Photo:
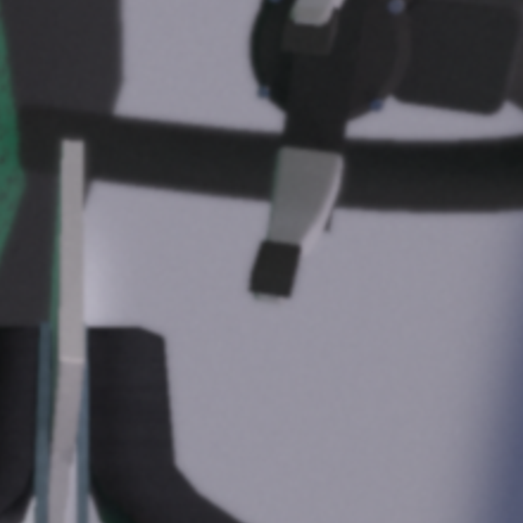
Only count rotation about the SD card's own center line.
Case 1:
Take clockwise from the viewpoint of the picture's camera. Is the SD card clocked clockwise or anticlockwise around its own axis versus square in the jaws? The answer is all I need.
Clockwise
